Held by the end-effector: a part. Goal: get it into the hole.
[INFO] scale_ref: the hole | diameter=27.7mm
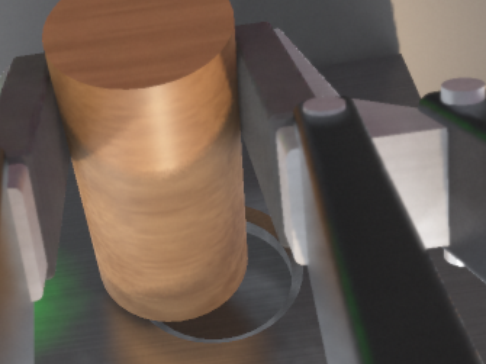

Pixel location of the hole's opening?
x=215, y=268
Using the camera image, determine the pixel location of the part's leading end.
x=173, y=258
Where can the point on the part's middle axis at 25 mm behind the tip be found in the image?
x=159, y=166
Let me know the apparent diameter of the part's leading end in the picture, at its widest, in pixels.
148
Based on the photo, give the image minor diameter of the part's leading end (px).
118
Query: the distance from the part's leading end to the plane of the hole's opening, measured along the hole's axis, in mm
1.5
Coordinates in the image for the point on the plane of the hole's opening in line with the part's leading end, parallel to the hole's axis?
x=174, y=263
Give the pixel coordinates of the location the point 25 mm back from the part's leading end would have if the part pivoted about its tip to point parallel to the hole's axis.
x=156, y=165
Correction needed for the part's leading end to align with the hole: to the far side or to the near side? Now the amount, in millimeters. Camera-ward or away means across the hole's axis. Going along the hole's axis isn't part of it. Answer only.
2.5 mm to the near side
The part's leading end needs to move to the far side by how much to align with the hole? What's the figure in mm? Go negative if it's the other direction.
-2.5
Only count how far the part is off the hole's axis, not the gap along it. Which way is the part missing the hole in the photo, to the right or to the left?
It's missing it to the left.
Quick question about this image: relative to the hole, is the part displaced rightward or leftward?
It's displaced leftward.
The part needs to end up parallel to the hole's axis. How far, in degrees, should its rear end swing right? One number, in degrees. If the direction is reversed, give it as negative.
-1
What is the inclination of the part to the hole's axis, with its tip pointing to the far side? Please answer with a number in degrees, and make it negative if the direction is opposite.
1
